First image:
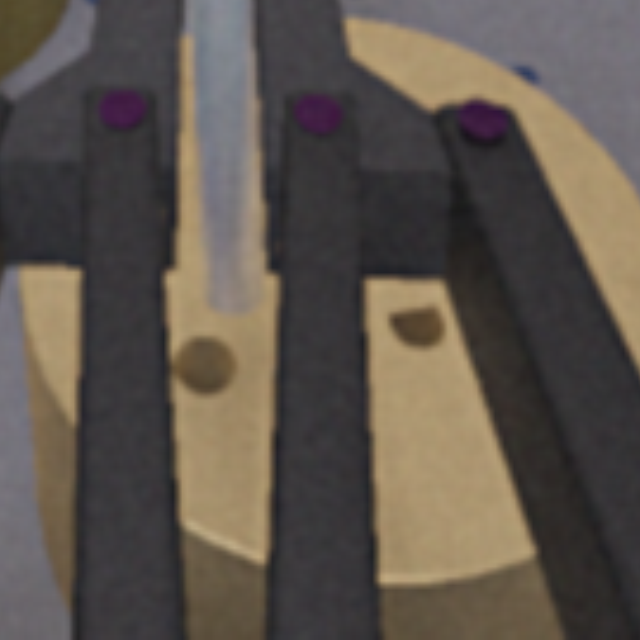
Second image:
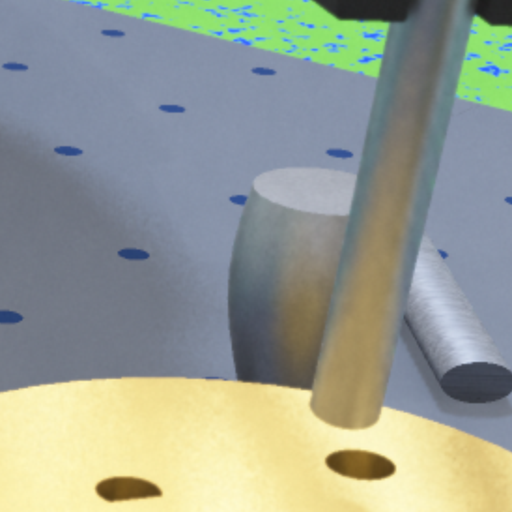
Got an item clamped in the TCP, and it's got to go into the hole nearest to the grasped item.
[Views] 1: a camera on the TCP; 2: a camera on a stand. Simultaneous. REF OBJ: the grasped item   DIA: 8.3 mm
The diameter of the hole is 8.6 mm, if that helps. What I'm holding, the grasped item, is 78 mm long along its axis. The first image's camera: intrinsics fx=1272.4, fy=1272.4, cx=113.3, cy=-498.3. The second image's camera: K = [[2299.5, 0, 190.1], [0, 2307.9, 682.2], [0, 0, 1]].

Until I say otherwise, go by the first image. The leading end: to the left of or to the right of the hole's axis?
Right
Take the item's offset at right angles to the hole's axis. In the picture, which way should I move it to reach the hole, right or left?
left
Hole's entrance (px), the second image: (360, 464)
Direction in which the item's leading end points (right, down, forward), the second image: [-0.14, 0.75, 0.64]
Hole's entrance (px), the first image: (205, 364)
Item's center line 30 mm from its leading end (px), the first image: (224, 83)
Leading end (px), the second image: (344, 409)
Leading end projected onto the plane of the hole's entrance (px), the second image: (335, 477)
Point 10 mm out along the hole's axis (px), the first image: (203, 307)
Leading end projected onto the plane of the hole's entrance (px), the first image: (234, 341)
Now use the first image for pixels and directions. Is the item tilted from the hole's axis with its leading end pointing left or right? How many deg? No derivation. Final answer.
Right, 1 degree
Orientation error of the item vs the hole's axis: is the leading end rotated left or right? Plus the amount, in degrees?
Right, 1 degree
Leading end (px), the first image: (233, 292)
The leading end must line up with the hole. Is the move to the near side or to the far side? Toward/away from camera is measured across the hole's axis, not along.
Near side
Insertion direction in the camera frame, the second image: [-0.09, 0.86, 0.51]
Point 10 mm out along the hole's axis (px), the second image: (371, 386)
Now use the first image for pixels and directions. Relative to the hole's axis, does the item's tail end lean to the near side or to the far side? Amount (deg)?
Far side, 10 degrees
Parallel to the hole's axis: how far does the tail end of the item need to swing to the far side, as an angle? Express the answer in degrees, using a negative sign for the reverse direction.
-10
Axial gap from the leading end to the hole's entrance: 0.87 cm
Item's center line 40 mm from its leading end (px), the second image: (416, 88)
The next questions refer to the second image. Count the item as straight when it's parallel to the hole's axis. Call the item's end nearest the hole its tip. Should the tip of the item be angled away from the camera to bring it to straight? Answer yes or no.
no
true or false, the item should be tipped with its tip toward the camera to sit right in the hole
true
